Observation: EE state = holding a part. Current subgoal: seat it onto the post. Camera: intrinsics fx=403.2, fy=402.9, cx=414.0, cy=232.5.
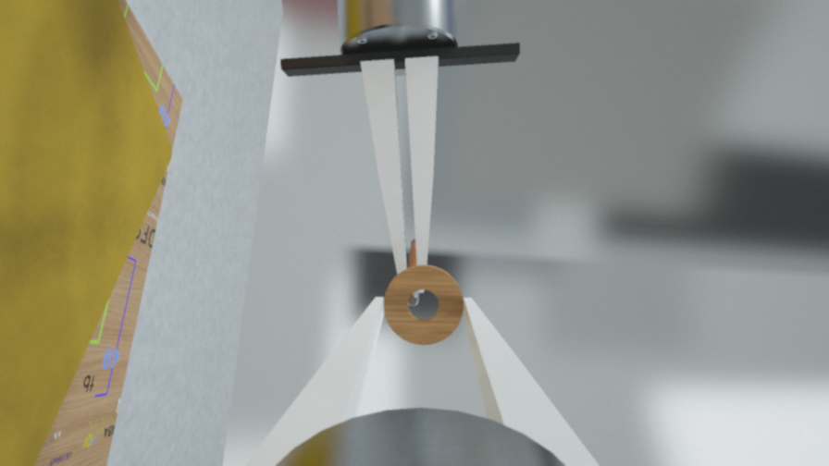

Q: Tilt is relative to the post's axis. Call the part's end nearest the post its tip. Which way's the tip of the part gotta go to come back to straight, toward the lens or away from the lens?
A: Toward
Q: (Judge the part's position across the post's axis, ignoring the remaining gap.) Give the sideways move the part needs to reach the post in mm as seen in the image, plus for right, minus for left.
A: -5.4 mm
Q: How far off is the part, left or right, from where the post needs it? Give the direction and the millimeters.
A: 5.4 mm right
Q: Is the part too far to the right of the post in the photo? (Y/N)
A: Y
